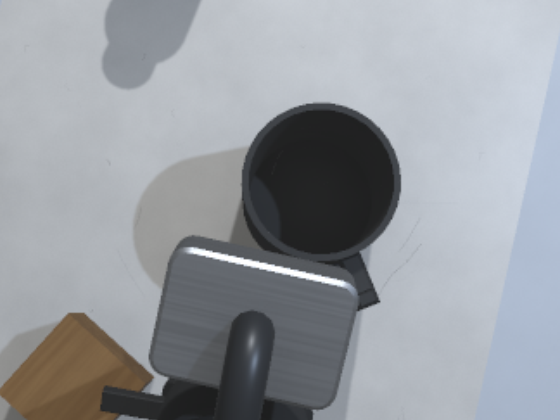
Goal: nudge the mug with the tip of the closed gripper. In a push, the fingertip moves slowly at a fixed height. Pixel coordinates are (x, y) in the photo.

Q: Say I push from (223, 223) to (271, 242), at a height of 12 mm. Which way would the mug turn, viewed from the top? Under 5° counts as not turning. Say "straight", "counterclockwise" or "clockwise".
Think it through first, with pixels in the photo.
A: In the photo, it goes mostly right.
The center of mass is at (318, 204). Projected to the push's height, it's at (314, 209).
The push's line passes below the center of mass.
Pushing right, below the center of mass, turns it counterclockwise.
Answer: counterclockwise
